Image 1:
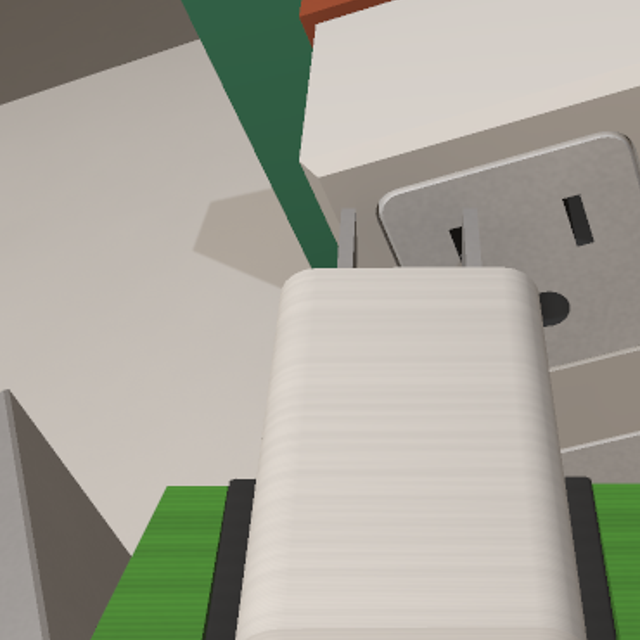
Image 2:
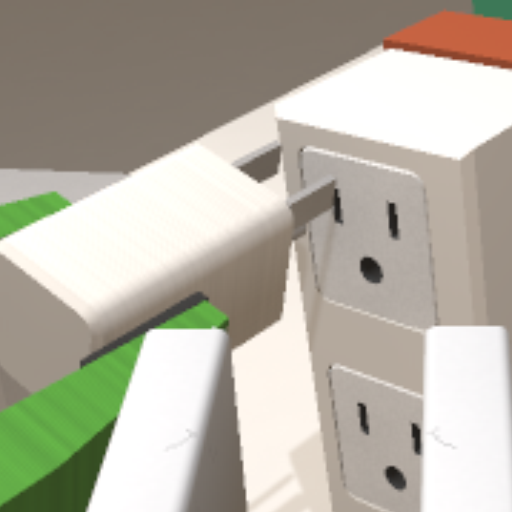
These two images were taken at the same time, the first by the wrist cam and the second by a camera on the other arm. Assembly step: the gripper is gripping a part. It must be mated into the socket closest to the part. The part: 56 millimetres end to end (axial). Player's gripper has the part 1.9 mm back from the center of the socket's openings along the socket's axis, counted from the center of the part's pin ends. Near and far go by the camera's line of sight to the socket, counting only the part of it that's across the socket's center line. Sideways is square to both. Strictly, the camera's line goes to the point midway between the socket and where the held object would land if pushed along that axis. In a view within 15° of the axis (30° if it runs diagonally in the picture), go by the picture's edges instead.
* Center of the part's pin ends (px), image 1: [409, 268]
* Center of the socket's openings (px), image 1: [534, 271]
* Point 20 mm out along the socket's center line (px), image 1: [552, 397]
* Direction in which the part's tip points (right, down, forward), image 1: [-0.01, -0.60, 0.80]
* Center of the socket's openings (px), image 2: [367, 240]
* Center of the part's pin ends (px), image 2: [302, 196]
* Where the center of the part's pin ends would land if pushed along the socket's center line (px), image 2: [309, 192]
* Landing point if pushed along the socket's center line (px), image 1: [409, 257]
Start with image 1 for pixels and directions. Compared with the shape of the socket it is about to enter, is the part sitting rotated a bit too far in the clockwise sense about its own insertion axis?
Yes
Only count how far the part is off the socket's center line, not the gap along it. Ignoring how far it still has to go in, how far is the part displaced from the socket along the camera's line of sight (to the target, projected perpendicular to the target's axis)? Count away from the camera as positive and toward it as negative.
-3.3 mm
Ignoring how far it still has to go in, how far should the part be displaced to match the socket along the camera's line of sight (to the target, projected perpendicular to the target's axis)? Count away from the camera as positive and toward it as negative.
+3.3 mm
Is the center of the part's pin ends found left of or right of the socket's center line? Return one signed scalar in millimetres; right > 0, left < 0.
-13.7
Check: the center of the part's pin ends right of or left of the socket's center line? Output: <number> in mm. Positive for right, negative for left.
-13.7
